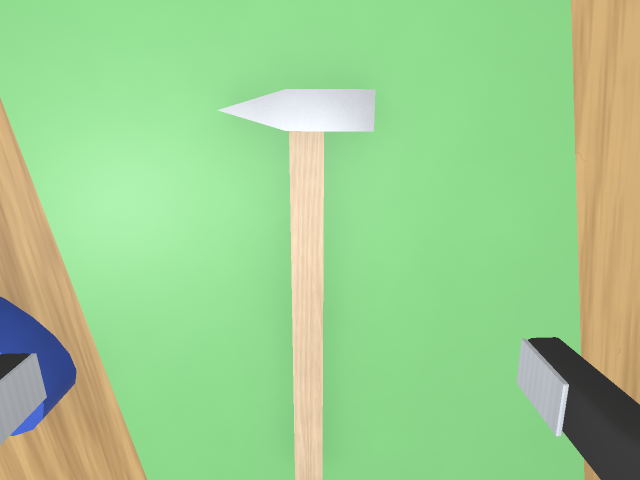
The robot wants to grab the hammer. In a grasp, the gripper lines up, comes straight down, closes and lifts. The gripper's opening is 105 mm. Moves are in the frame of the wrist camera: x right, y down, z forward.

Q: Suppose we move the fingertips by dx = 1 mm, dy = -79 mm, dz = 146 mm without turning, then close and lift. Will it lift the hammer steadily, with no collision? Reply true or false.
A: true
